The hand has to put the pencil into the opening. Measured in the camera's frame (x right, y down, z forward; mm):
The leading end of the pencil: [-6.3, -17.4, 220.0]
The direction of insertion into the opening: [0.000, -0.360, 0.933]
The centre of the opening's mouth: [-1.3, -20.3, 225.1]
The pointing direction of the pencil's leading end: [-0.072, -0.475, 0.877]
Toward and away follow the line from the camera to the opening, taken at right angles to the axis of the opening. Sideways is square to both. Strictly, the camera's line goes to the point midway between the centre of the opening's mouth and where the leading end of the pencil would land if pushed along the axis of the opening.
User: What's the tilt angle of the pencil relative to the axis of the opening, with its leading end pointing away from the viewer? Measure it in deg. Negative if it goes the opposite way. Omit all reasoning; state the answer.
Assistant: -7

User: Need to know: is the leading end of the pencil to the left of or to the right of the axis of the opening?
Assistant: left

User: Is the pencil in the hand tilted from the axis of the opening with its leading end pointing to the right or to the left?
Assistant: left
